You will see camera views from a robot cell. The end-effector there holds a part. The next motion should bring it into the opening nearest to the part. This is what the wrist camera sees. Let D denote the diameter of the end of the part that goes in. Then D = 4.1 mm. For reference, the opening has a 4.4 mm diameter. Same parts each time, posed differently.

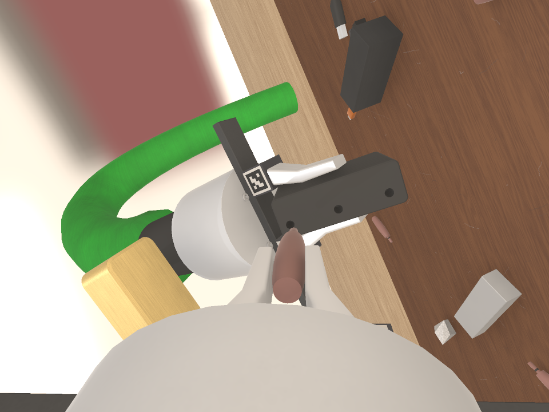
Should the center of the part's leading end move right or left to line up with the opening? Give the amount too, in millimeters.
2 mm left
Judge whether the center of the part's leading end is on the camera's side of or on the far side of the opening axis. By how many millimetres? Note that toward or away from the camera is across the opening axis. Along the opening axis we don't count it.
0 mm
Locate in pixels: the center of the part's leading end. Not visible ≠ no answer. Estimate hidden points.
(293, 231)
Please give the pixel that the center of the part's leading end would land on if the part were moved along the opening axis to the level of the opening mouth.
(294, 224)

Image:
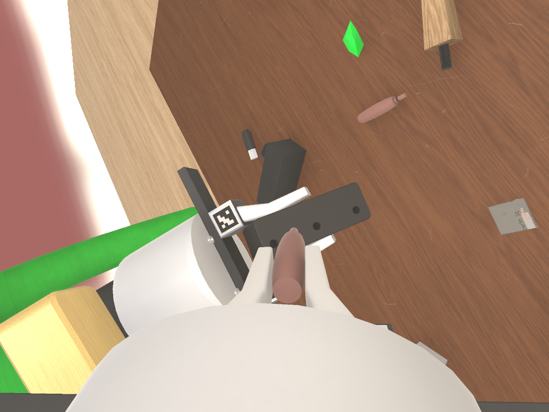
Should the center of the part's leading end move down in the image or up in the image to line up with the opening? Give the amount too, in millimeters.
3 mm down
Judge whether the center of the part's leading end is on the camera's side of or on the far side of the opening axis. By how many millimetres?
8 mm to the far side
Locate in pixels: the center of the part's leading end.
(293, 231)
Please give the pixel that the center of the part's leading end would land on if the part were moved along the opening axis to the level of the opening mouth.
(286, 233)

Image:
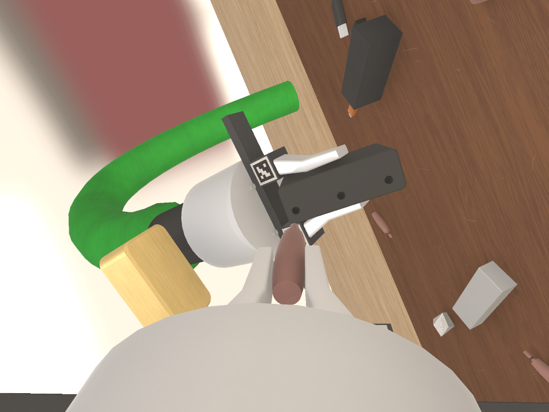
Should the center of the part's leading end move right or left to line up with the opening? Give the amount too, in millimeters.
0 mm
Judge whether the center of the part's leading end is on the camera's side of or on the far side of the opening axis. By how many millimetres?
2 mm to the far side
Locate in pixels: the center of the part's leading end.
(294, 226)
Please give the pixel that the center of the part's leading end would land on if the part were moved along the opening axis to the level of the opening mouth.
(295, 213)

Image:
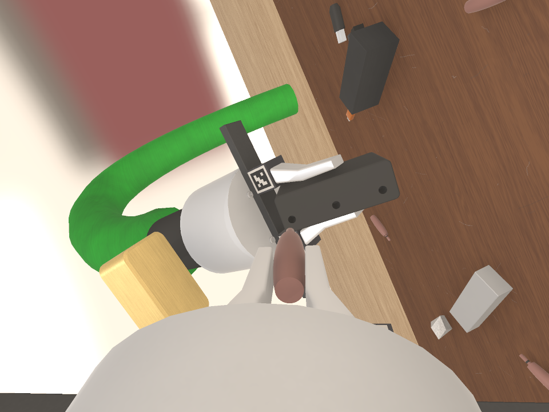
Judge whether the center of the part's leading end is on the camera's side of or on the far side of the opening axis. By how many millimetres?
2 mm to the camera's side
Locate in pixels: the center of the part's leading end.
(290, 231)
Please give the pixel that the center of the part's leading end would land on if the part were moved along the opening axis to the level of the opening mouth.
(292, 216)
